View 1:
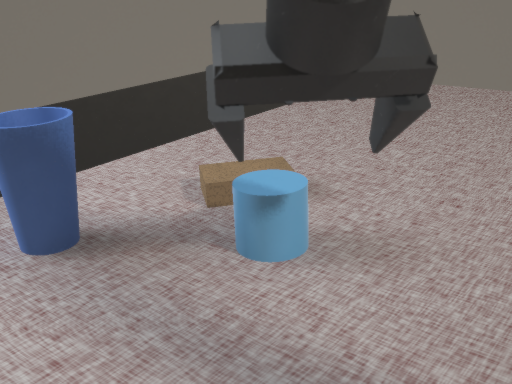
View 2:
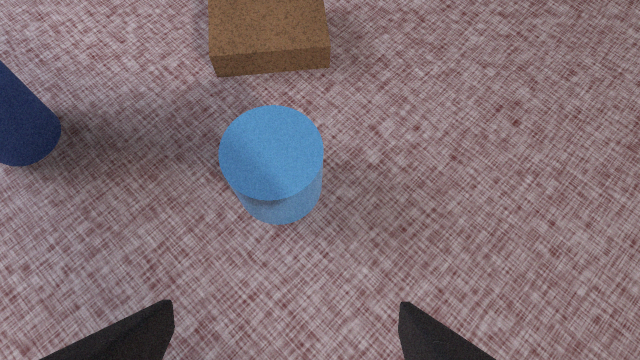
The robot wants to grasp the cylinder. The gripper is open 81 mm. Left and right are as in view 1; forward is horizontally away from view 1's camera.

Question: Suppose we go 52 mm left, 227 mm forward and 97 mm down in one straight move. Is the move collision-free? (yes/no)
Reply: no
